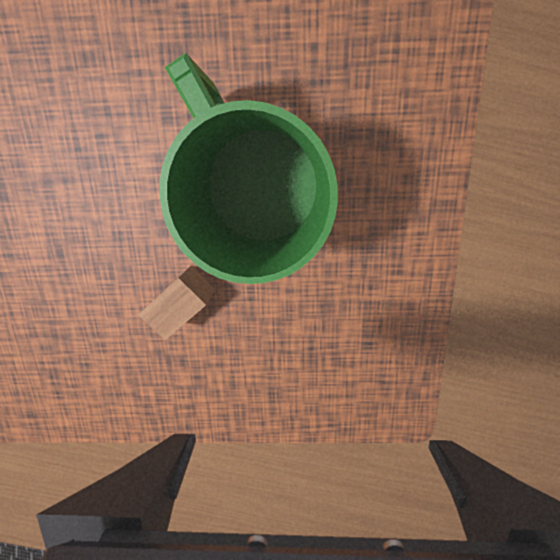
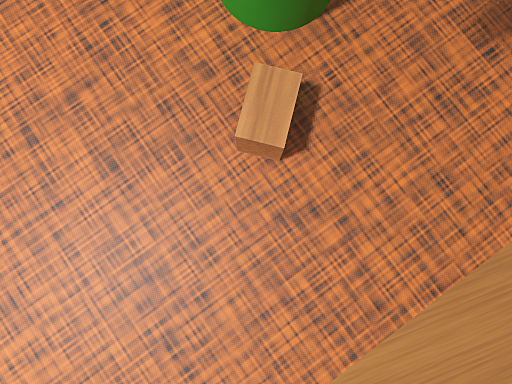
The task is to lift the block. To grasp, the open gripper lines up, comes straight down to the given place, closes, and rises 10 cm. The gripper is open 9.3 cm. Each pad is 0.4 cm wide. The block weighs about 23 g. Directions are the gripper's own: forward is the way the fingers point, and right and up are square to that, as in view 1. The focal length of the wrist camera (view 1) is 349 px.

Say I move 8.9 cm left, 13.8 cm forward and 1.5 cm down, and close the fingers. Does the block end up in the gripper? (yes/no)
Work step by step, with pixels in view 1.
Open fingertips: (130, 321) and (246, 323)
Their height above the table: 1.2 cm
Way in: clear.
The fingers overlap it by 2.1 cm from their tips.
They meet a corner or a slope.
That's too steep for friction to hold.
Answer: no
